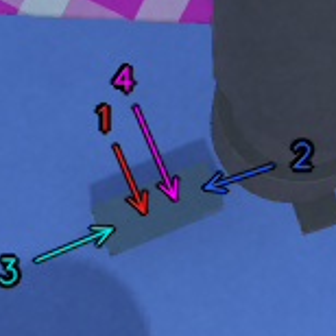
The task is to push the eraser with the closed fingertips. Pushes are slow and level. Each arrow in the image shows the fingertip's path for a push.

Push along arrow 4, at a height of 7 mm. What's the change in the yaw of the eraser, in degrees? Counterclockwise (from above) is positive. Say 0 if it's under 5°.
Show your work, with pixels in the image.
The push goes from [135, 107] to [174, 197].
In the image, it goes mostly down.
The center of mass is at [157, 208].
The push's line passes right of the center of mass.
Pushing down, right of the center of mass, turns it clockwise.
Answer: -23
